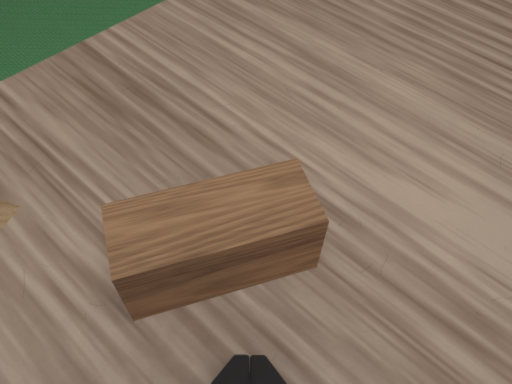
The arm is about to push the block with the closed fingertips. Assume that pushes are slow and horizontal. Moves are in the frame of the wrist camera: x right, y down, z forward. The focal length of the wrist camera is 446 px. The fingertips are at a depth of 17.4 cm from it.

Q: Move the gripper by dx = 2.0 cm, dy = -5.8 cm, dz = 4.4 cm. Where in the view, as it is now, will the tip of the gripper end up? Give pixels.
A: [291, 208]

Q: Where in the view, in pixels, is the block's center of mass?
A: [216, 238]

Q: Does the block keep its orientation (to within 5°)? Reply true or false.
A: false
